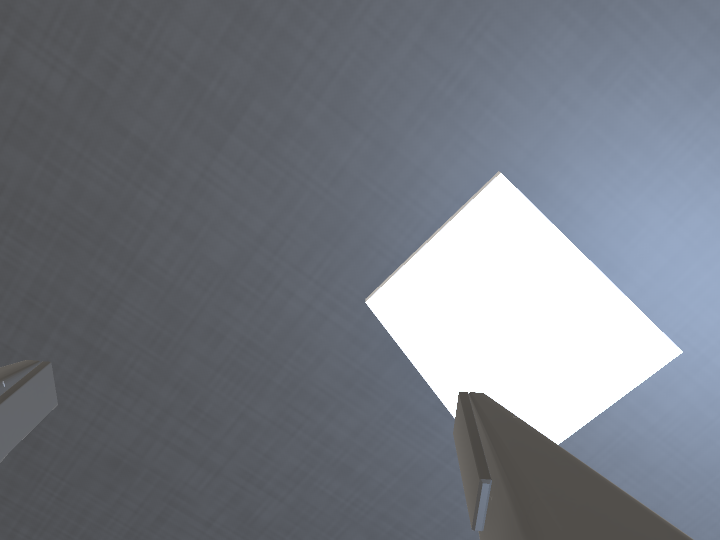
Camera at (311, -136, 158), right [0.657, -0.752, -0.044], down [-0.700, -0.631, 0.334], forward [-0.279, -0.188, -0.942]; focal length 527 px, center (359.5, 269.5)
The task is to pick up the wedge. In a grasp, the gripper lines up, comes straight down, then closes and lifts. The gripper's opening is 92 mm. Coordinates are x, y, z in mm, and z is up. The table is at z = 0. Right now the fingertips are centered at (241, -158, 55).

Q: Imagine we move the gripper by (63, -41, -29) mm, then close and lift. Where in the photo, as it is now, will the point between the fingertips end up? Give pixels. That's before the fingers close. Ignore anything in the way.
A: (549, 276)

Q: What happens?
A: A finger catches its edge, and pushes it aside.

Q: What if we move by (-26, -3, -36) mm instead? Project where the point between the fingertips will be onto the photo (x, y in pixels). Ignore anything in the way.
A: (239, 391)
